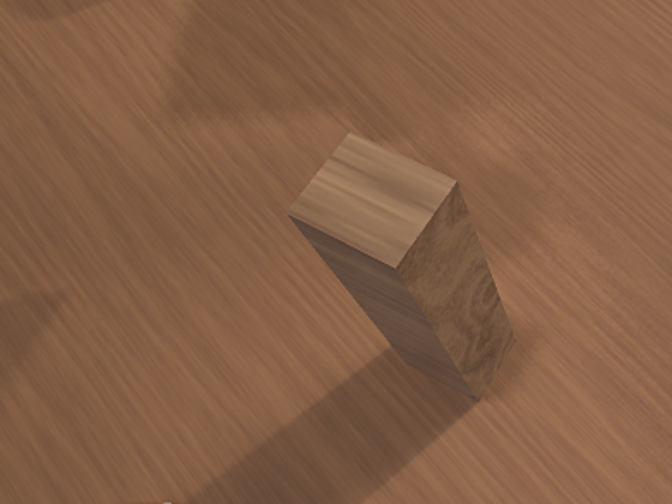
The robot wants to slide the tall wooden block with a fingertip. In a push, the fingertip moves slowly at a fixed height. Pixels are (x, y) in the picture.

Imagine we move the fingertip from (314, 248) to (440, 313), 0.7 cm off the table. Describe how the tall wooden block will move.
It slides, and turns clockwise by about 30° (seen from above).
